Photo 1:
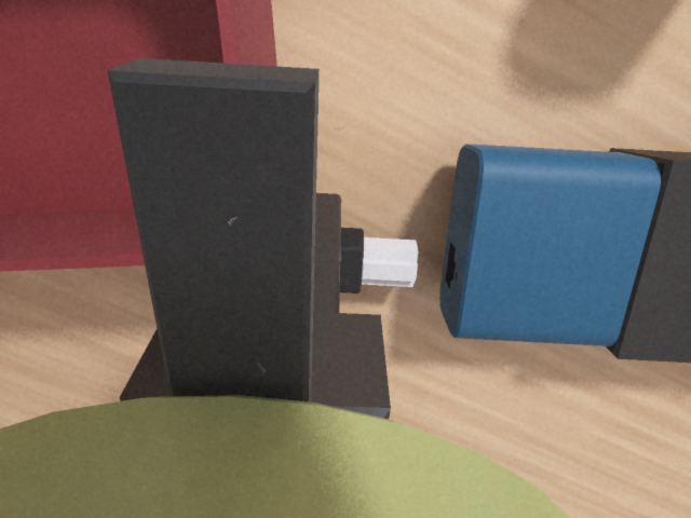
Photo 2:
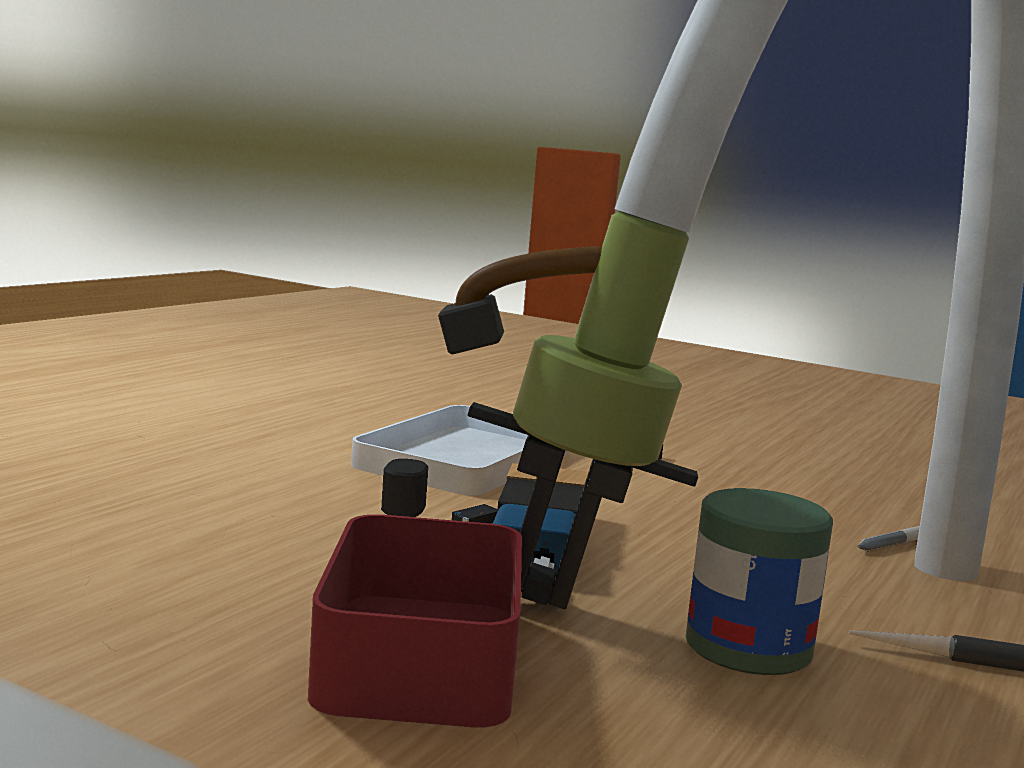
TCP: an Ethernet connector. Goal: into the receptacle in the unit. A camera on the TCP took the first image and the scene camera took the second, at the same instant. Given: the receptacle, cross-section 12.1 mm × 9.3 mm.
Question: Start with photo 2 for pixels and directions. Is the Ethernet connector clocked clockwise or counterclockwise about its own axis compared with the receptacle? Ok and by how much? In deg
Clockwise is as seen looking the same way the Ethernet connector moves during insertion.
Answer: 11.3° clockwise
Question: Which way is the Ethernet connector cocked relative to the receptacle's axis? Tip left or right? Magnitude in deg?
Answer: 0.3° left
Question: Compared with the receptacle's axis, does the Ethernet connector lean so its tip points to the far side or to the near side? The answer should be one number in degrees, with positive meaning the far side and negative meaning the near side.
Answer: -0.4
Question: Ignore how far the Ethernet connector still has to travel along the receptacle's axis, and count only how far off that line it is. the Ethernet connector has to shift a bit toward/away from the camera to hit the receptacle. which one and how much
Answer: toward, 1 mm
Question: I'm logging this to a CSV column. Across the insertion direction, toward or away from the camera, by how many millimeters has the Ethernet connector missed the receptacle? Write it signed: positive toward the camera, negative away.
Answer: -1
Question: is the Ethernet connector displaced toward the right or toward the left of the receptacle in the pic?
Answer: toward the right
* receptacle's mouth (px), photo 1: [450, 265]
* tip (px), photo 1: [414, 263]
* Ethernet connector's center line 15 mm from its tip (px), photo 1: [362, 260]
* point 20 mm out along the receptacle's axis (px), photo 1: [379, 261]
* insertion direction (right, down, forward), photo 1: [1.00, 0.06, 0.00]
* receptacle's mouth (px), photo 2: [543, 557]
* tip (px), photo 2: [543, 565]
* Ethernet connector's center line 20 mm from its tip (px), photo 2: [539, 578]
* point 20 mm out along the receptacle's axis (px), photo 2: [540, 569]
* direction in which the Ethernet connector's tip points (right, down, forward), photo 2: [0.11, -0.21, 0.97]
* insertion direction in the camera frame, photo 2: [0.12, -0.20, 0.97]
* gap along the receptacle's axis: 0.010 m
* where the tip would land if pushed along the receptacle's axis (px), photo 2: [544, 559]
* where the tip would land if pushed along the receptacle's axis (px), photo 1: [448, 265]
